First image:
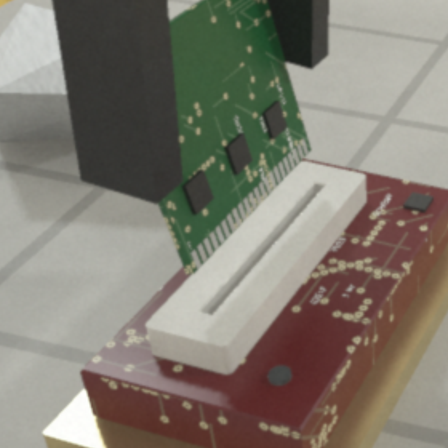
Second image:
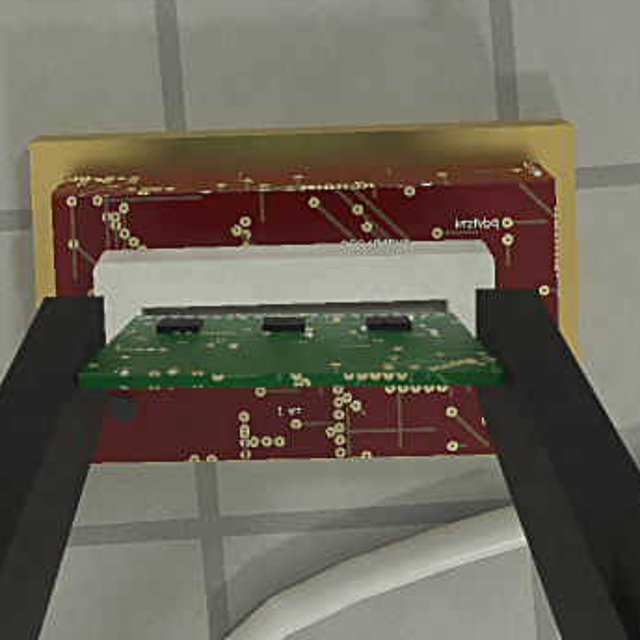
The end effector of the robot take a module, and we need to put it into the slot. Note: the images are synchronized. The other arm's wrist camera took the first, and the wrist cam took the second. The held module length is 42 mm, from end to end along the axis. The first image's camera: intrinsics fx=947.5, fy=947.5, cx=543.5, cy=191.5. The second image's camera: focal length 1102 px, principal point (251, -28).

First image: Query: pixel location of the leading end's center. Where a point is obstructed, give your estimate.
(255, 206)

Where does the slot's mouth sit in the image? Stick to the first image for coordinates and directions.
(268, 241)

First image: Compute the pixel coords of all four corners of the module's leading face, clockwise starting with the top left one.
(304, 151), (311, 151), (195, 274), (187, 273)

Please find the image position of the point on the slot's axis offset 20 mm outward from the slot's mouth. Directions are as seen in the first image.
(258, 160)

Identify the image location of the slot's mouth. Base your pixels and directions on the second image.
(294, 312)

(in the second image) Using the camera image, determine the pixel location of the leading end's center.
(293, 319)

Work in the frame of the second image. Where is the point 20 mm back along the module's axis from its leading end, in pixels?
(291, 343)

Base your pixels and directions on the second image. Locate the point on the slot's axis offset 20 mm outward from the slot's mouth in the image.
(295, 364)

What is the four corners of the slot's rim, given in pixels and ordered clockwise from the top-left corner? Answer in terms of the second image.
(141, 308), (448, 300), (448, 316), (142, 324)

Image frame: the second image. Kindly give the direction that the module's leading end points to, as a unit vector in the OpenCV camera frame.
[0.05, 0.16, 0.99]

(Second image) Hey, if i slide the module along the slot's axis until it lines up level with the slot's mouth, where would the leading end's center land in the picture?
(292, 299)

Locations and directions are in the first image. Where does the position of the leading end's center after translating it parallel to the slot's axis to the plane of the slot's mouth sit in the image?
(259, 239)

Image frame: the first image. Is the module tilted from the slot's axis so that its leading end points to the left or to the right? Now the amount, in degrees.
10.1° right

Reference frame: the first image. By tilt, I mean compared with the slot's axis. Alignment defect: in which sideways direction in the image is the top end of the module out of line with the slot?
Left

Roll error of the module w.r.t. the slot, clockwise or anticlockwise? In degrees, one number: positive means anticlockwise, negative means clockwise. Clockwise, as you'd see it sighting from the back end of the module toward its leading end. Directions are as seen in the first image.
-0.7

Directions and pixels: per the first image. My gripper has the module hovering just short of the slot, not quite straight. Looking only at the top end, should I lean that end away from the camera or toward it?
Toward the camera.

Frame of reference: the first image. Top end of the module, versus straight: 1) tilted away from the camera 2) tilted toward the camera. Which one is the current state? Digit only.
1

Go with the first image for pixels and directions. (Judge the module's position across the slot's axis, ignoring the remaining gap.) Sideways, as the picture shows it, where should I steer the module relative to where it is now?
Further right

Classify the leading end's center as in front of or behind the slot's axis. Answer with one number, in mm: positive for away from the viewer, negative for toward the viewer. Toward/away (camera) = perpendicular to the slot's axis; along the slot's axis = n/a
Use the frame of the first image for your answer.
+1
